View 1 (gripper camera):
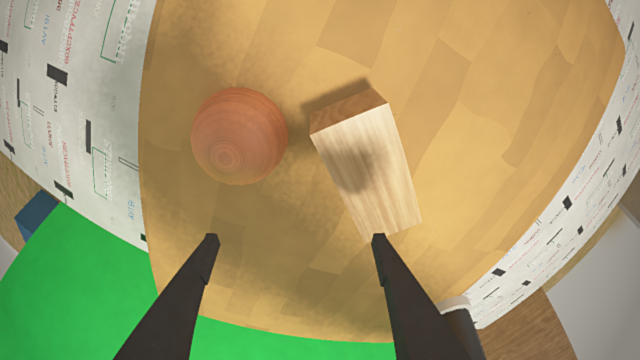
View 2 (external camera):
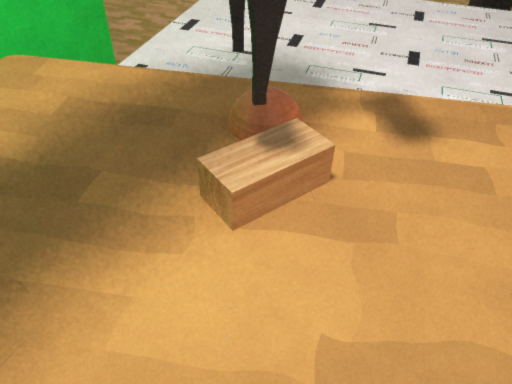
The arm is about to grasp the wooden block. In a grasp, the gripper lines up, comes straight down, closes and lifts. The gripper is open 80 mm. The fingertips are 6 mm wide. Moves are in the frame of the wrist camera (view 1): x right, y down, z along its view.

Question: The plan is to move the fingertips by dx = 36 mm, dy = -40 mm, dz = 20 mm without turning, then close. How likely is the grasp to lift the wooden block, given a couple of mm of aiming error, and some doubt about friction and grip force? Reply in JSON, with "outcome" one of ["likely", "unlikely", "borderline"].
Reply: {"outcome": "borderline"}

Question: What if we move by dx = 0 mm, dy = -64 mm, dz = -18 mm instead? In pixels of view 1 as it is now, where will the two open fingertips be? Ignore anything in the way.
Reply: (205, 108) and (379, 104)

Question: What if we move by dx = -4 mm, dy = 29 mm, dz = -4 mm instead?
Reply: (214, 290) and (362, 293)

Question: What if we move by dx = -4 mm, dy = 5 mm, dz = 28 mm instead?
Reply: (230, 236) and (356, 236)

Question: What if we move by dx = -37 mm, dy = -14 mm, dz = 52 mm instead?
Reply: (200, 202) and (304, 202)
